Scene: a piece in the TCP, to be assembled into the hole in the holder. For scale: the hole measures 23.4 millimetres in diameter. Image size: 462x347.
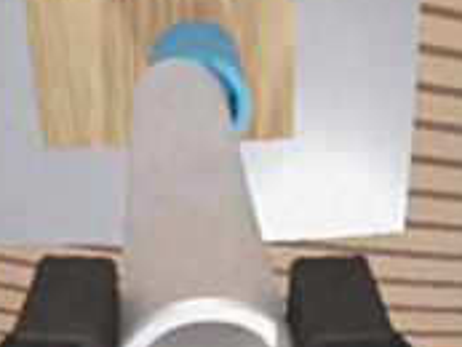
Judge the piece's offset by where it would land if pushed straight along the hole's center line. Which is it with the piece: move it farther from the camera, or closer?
Move it farther from the camera, 2 mm.
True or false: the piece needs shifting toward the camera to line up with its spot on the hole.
False
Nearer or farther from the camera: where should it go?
farther
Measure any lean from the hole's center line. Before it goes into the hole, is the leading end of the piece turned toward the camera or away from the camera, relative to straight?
toward
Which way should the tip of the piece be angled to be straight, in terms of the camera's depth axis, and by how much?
Away from the camera, 3°
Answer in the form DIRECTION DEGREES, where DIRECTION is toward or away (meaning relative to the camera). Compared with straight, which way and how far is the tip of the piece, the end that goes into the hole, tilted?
toward 3
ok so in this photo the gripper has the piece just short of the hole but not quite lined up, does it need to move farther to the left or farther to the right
farther to the right
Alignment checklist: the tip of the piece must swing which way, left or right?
right
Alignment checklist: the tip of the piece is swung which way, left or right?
left
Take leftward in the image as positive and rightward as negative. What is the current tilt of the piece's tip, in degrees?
5°
